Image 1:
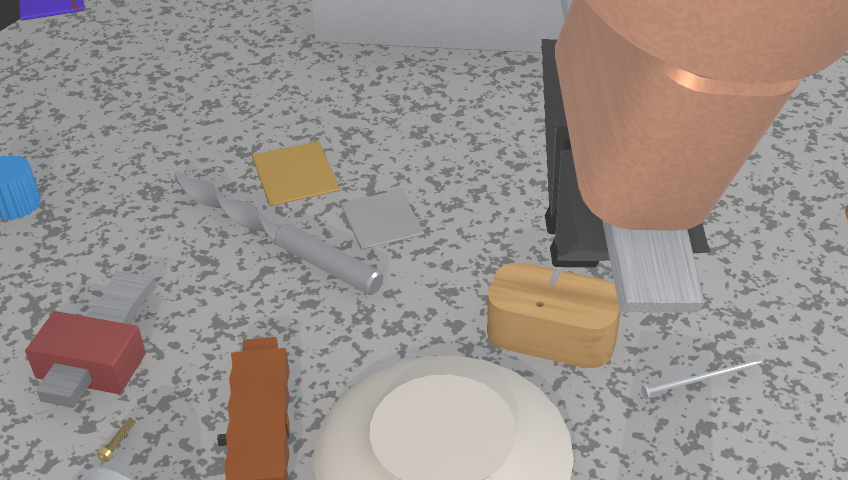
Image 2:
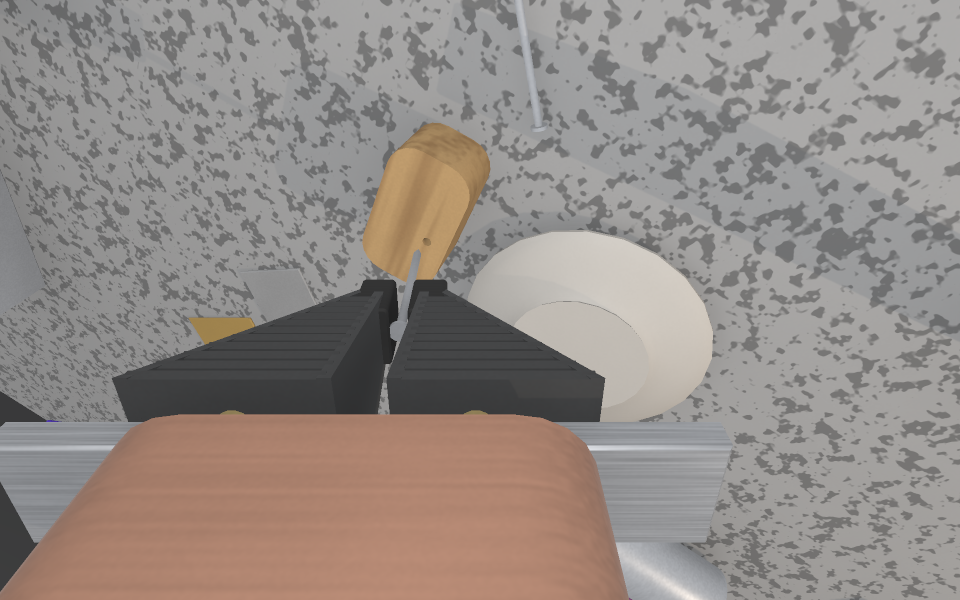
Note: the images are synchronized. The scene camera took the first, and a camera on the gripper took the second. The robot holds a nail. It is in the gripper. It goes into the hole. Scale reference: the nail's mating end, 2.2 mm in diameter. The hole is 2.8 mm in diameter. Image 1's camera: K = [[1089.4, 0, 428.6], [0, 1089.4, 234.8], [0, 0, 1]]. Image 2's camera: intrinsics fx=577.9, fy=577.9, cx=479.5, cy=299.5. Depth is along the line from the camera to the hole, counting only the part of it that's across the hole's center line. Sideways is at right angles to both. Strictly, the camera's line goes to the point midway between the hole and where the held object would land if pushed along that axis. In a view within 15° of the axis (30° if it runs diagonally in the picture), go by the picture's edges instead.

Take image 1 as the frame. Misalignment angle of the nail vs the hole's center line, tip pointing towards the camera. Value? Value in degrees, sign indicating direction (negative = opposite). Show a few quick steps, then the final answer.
Tip at [549, 287]
10 mm back along its center line: [557, 272]
If it were straight, that would be at [551, 265]
The difference has a component of 5.4 px closer to the camera
At about 2.01 px/mm, that's 5.4 / 2.01 = 2.7 mm
Its rear end leans asin(2.7 / 10) = 16° that way, so its tip points farther from the camera
Answer: -16
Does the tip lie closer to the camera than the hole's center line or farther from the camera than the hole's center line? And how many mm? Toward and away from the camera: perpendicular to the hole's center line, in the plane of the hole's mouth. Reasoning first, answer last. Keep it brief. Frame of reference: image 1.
Image 1: tip at [549, 287], hole at [539, 304]
Image 2: tip at [418, 249], hole at [426, 241]
Let g be the gap along the axis, d the offset away from image 1's camera, and s the offset to the right in image 1
s ≈ 3.0 mm
In image 1 it looks 5.9 mm out along the axis: 0.72 g + 0.7 d = 5.9
In image 2 it looks -0.6 mm across the axis (right is positive): -0.93 d - 0.37 s = -0.6
Solving: g = 8.7 mm, d = -0.5 mm
Answer: 0.5 mm closer
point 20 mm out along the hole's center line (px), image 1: [542, 261]
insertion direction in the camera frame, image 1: [0.02, 0.76, 0.65]
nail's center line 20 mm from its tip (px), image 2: [411, 281]
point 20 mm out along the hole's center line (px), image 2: [399, 279]
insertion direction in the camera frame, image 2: [0.31, -0.59, 0.75]
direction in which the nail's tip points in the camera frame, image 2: [0.00, -0.48, 0.88]
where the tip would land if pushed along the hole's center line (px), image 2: [429, 234]
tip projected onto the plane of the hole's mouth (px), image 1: [548, 305]
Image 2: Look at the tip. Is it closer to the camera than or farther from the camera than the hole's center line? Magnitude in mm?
3.0 mm closer
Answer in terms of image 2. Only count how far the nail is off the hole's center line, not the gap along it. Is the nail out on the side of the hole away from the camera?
No
